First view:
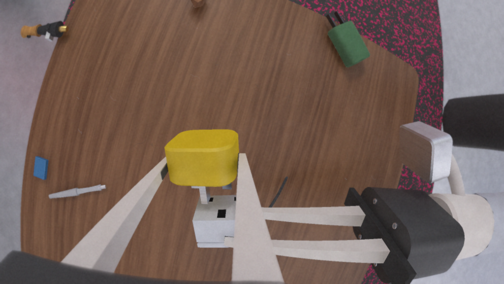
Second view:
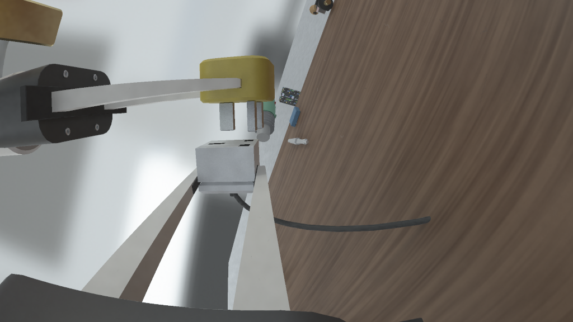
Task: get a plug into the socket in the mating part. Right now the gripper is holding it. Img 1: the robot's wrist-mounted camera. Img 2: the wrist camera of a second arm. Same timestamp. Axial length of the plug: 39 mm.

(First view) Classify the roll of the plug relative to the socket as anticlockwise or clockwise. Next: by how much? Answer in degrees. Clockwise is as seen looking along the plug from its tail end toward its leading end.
Clockwise, 6°
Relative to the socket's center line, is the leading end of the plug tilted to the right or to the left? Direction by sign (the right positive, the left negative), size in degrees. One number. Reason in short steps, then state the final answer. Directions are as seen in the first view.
Leading end at (208, 195)
30 mm back along its center line: (203, 152)
If it were straight, that would be at (203, 152)
The difference has a component of 0.0 px to the right
At about 1.64 px/mm, that's 0.0 / 1.64 = 0.0 mm
Its tail end leans asin(0.0 / 30) = 0° that way
Answer: 0
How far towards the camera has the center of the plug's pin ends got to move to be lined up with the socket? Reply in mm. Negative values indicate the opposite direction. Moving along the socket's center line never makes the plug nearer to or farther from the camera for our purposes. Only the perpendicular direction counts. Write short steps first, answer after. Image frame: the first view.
The first view: leading end at (208, 195), socket at (222, 206)
The second view: leading end at (240, 130), socket at (229, 143)
Let g be the gap along the axis, d the offset away from the first view's camera, and s the offset to the right in the first view
s ≈ -8.0 mm
In the first view it looks 8.6 mm out along the axis: 0.84 g + 0.55 d + 0.02 s = 8.6
In the second view it looks 6.3 mm across the axis (right is positive): 1.0 d - 0.01 s = 6.3
Solving: g = 6.4 mm, d = 6.2 mm
Answer: 6.2
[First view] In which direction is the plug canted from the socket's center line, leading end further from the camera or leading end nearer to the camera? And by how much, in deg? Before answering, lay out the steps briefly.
If it were straight, the plug would be seen about 60° from end-on
It's seen about 60° from end-on
Its tail end leans 60 - 60 = 0°
Answer: 0°
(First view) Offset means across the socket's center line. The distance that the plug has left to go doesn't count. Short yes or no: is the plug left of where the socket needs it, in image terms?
Yes
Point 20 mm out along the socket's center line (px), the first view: (219, 179)
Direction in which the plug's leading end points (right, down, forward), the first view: [0.03, 0.95, 0.32]
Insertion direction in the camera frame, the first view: [0.03, 0.95, 0.32]
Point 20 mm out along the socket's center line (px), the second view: (228, 106)
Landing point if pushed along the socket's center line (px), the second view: (240, 141)
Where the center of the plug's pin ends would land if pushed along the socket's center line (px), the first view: (209, 203)
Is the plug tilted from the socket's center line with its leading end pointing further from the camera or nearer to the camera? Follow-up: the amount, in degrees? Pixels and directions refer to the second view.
0°
